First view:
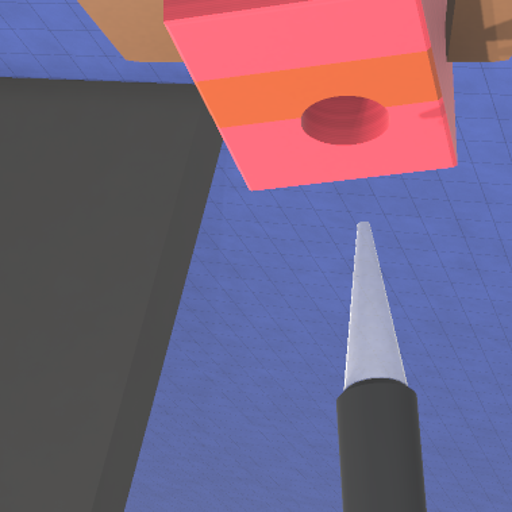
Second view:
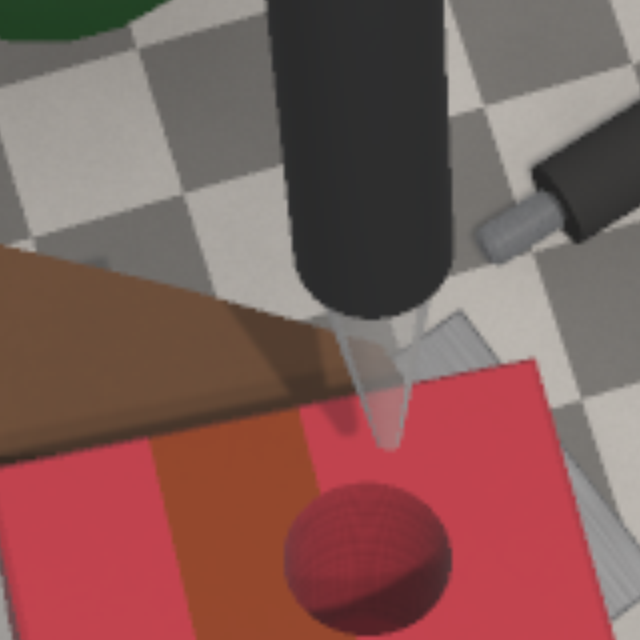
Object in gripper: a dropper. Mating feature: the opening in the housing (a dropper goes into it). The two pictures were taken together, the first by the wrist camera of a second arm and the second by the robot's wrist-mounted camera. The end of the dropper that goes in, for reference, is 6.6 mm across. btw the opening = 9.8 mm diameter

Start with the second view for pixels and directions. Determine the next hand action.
Tilt the dropper's rear end 3° right, pivoting on its tip. Shift the dropper 1.7 mm closer to the camera. Then push it straight in.
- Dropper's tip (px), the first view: (363, 224)
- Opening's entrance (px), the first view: (345, 121)
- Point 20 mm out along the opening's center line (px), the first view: (349, 290)
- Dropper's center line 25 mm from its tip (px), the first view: (379, 442)
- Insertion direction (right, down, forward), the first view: [-0.02, -0.95, 0.30]
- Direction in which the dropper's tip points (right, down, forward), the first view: [-0.06, -0.93, 0.35]
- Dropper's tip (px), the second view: (388, 440)
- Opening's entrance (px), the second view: (367, 558)
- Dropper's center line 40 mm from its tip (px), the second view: (357, 32)
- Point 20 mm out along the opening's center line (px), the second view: (372, 401)
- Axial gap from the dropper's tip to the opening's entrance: 11.9 mm
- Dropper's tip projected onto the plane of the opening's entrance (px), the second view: (384, 531)
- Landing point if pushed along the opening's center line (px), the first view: (360, 126)

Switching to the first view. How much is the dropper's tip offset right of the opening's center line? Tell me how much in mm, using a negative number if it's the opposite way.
1.7

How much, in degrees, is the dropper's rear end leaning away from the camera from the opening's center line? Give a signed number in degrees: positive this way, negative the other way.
-3

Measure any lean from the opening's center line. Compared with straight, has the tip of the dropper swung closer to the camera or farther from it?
farther
